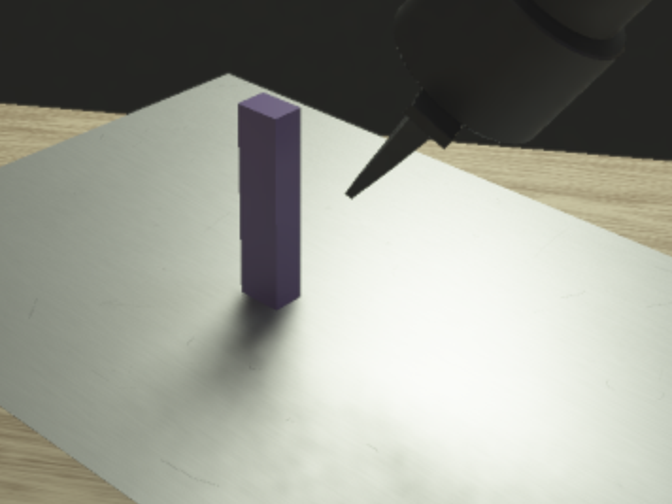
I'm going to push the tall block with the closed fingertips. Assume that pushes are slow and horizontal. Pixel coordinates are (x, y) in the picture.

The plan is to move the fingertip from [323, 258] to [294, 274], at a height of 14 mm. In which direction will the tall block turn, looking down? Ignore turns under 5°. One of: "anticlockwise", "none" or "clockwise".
clockwise
